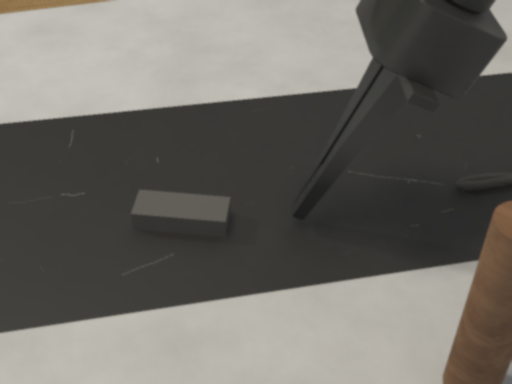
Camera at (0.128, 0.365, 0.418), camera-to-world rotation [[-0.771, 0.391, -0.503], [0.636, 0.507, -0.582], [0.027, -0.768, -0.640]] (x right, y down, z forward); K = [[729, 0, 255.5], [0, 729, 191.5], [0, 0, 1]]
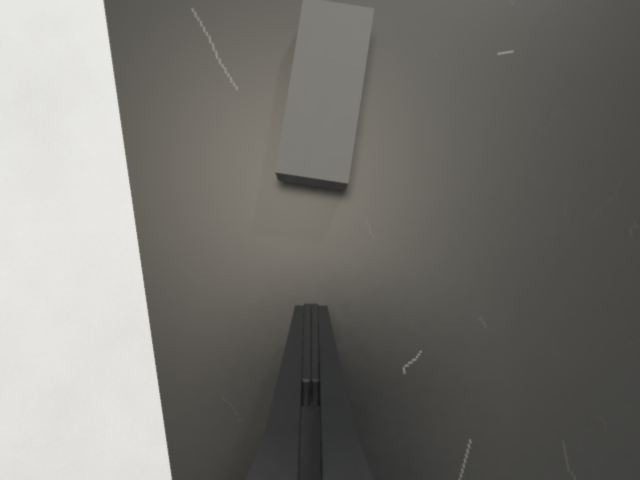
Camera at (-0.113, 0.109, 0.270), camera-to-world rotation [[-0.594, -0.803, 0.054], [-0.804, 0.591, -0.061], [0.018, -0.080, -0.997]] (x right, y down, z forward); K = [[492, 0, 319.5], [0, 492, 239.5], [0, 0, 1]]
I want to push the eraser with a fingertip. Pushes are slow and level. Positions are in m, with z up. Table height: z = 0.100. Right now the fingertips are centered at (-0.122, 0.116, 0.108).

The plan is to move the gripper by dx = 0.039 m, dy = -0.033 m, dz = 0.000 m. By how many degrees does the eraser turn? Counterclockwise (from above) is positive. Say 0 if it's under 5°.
0

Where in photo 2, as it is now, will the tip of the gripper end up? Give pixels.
(319, 159)

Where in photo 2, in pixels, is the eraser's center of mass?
(324, 96)

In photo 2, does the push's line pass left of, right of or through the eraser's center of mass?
Through it
